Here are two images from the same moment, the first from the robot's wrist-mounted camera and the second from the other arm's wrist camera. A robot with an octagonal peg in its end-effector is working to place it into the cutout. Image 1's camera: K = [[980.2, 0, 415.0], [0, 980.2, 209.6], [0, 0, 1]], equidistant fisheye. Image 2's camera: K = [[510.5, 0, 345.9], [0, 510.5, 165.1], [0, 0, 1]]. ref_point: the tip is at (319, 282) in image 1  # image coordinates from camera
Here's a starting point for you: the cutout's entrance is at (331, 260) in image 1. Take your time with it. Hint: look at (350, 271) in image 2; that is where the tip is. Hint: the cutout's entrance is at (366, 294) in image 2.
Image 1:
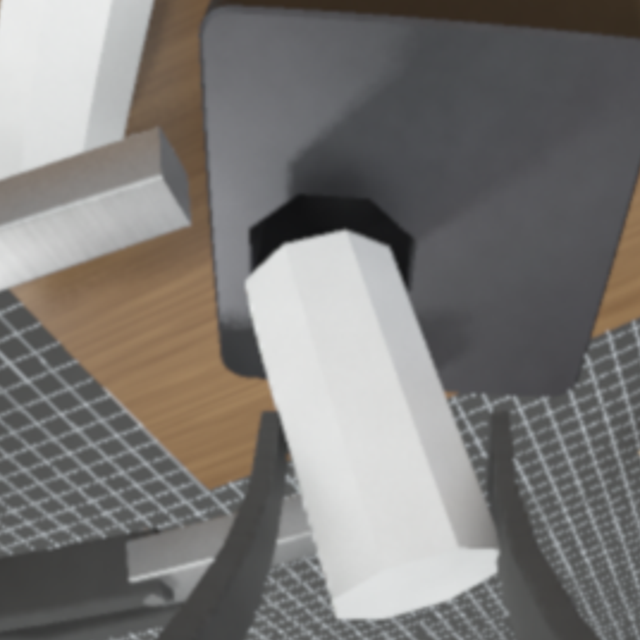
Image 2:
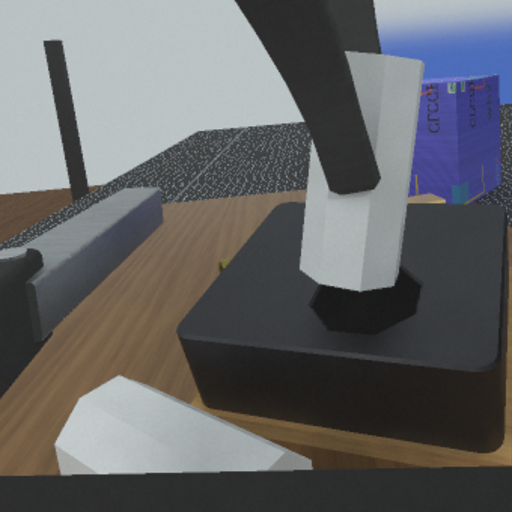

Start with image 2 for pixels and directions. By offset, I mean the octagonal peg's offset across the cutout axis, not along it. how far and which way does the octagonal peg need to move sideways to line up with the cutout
3.3 mm right

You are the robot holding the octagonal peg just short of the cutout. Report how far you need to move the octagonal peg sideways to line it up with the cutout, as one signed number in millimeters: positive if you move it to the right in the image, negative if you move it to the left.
+3.3 mm

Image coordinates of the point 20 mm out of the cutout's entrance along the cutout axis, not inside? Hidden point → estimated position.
(355, 234)

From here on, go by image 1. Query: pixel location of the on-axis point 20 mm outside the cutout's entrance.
(322, 339)

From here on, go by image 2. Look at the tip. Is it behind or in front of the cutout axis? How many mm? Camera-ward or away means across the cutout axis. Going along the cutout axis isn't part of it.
0.4 mm in front

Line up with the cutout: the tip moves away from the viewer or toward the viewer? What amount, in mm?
0.4 mm away

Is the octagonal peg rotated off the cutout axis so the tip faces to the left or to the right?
left

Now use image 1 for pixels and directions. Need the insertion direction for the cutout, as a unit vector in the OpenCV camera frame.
[0.01, -0.64, 0.76]

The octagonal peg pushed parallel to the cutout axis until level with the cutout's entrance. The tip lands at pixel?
(323, 247)

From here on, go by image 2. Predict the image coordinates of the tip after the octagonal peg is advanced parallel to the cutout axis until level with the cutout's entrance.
(354, 297)

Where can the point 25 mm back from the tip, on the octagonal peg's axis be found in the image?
(359, 182)

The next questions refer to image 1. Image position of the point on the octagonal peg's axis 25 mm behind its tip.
(357, 402)

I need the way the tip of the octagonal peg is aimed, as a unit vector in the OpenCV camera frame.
[-0.30, -0.74, 0.59]

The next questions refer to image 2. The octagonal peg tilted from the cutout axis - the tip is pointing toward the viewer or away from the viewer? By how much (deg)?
15° toward

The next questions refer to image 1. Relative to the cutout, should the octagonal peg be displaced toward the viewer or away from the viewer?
Away from the viewer

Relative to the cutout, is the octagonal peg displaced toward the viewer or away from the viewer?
Toward the viewer
